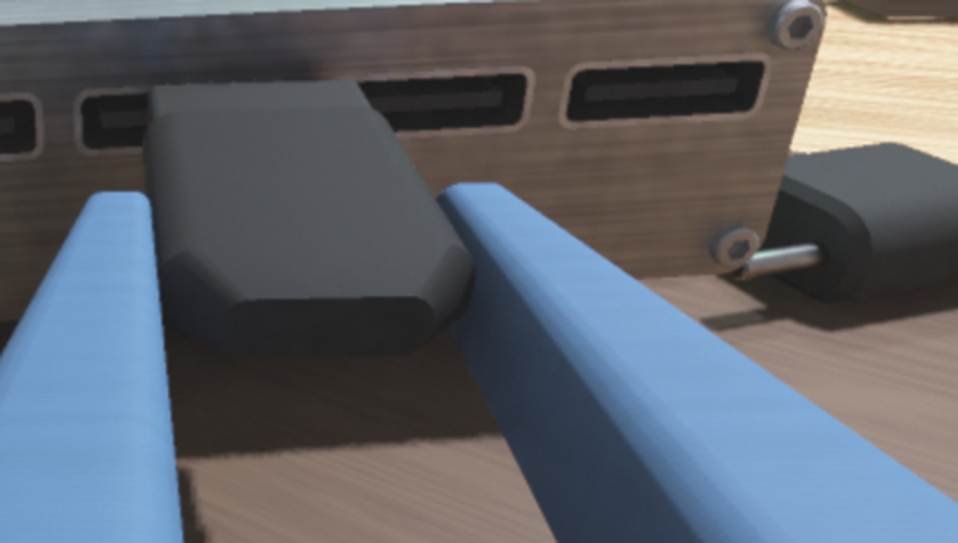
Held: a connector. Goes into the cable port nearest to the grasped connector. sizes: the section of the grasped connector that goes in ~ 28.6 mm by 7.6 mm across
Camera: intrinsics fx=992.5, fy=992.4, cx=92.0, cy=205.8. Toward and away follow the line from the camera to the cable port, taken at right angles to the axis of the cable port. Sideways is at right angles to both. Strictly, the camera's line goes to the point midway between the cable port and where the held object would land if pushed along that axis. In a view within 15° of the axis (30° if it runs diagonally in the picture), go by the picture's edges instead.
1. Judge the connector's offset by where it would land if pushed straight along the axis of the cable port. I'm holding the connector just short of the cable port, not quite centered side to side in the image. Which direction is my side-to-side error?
Rightward.
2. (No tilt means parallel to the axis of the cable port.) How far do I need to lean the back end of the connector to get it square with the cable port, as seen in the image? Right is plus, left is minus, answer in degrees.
6°
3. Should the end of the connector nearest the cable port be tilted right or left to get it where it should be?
left
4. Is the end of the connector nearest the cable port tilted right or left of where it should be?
right
